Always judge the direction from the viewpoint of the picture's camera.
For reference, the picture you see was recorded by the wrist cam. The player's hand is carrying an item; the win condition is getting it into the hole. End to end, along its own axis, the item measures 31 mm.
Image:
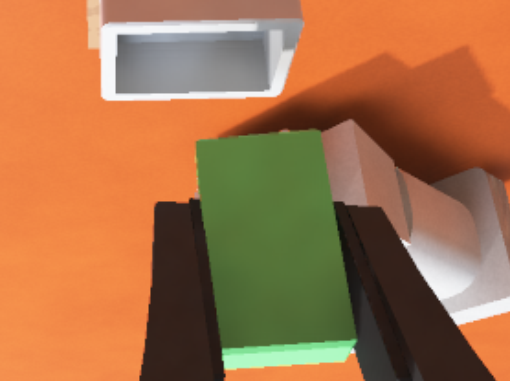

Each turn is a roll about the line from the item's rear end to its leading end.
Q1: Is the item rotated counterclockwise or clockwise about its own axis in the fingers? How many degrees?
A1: counterclockwise, 6 deg
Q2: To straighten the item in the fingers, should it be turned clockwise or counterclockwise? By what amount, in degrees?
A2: clockwise, 6 deg
